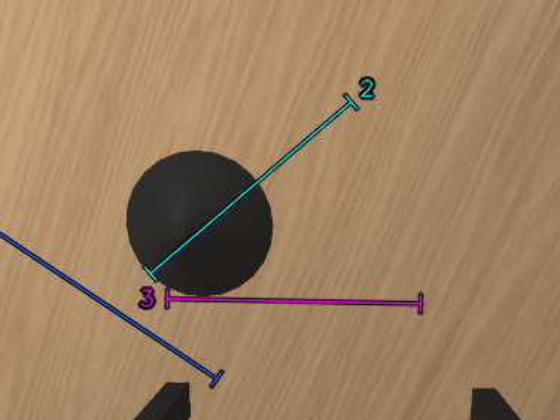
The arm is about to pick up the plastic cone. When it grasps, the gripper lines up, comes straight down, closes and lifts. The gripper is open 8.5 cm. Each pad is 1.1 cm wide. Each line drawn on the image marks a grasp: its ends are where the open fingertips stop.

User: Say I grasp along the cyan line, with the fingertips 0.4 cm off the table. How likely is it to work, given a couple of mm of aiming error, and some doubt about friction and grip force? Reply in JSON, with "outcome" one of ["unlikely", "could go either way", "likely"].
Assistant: {"outcome": "unlikely"}
